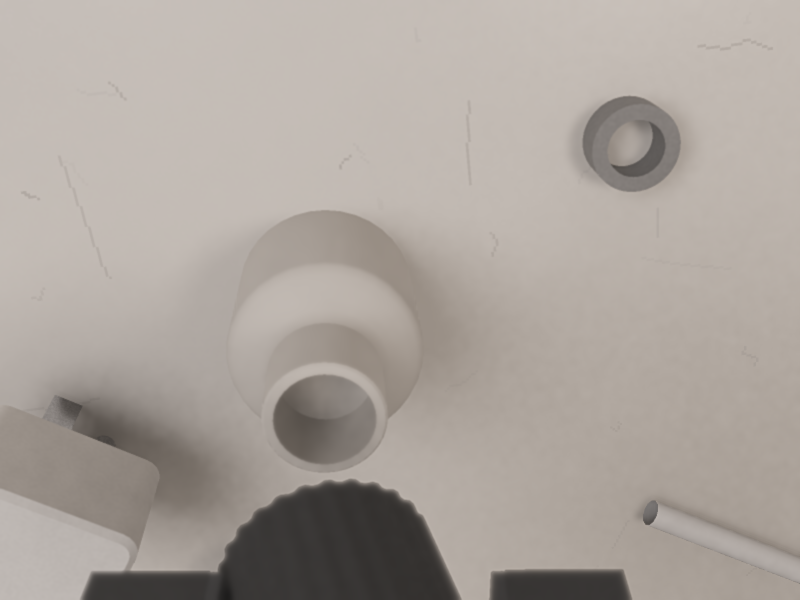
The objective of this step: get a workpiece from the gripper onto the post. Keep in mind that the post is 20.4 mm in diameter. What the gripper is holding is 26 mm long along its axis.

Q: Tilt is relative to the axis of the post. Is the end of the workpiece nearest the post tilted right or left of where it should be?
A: left

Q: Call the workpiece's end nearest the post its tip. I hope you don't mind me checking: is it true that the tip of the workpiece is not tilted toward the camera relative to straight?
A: No

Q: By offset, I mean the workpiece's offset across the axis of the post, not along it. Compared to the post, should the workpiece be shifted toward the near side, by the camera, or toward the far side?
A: Toward the far side, 3.0 mm.

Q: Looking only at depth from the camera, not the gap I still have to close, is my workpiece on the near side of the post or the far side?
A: It's on the near side.
